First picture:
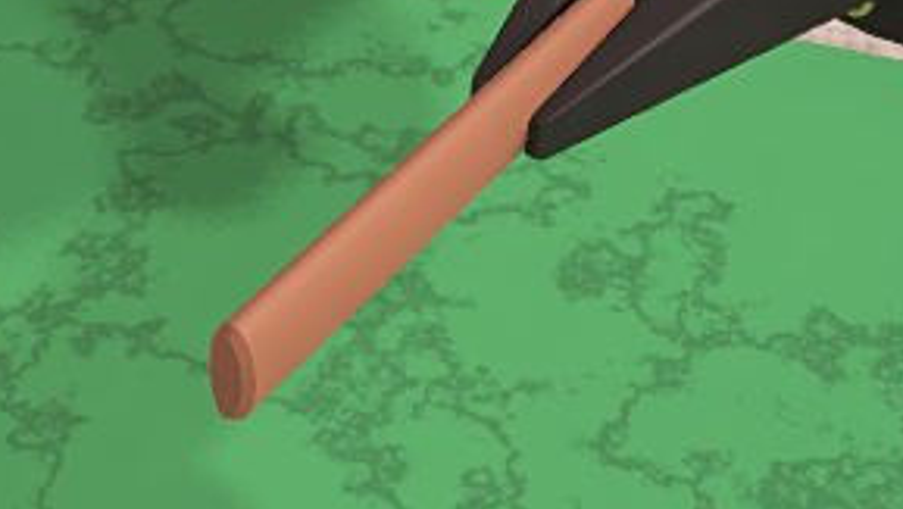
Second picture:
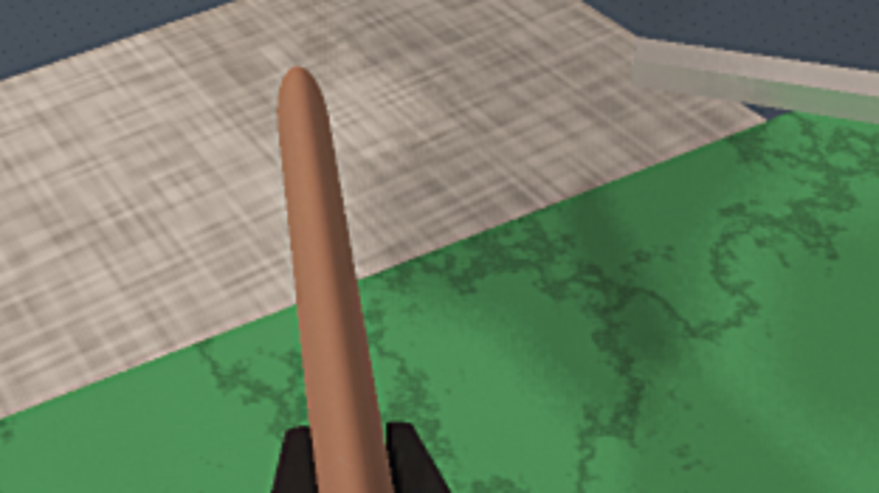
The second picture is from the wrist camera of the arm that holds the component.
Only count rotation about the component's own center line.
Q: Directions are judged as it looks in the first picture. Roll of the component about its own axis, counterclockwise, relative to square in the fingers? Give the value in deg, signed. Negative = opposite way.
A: -6
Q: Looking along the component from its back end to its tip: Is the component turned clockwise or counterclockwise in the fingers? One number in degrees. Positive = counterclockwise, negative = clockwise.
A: 6
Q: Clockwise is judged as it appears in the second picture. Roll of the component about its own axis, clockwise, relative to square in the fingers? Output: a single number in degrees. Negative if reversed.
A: -6
